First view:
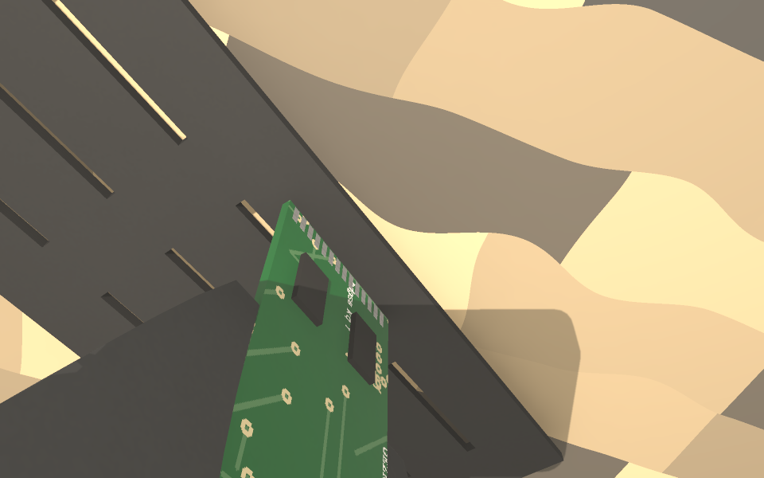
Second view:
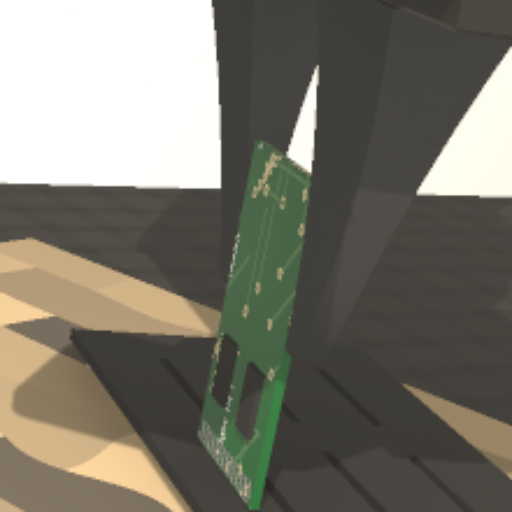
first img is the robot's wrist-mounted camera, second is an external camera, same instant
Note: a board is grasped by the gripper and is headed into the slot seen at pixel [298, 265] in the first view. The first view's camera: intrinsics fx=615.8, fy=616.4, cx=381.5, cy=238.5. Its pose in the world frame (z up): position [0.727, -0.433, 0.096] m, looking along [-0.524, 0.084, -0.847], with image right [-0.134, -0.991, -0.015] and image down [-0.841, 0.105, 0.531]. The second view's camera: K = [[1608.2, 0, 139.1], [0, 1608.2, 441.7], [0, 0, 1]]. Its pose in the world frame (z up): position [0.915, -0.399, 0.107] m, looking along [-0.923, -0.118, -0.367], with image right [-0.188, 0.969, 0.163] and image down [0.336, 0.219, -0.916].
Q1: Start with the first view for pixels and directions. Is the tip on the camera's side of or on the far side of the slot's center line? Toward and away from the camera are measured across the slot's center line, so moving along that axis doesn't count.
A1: Camera's side
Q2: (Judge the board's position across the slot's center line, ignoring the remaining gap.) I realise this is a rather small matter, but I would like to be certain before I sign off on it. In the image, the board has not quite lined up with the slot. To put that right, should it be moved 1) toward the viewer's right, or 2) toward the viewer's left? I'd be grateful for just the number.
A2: 2
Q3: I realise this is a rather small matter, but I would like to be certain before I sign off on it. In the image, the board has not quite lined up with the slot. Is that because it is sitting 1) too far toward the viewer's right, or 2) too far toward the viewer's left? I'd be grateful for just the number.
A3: 1
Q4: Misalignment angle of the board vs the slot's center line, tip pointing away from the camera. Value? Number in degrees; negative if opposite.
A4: -1
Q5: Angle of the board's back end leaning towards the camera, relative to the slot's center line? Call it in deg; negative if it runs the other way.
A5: -1
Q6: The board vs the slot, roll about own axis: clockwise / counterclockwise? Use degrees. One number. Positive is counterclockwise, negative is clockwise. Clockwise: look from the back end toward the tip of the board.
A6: -3
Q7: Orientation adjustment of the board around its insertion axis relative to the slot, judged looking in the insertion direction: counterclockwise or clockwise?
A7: counterclockwise
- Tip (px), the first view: (338, 264)
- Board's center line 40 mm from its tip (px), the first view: (314, 456)
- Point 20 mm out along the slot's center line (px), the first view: (281, 341)
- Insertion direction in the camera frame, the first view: [0.02, -0.53, 0.85]
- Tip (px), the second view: (226, 472)
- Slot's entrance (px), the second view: (267, 485)
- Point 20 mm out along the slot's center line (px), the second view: (291, 372)
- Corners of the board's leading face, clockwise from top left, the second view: (197, 437), (206, 437), (258, 510), (249, 510)
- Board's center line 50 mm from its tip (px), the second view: (286, 177)
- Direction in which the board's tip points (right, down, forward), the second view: [-0.17, 0.92, 0.35]
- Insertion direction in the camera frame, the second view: [-0.16, 0.92, 0.37]
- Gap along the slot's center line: 0.4 mm
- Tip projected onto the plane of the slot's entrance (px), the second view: (226, 474)
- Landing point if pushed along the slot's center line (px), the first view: (338, 263)
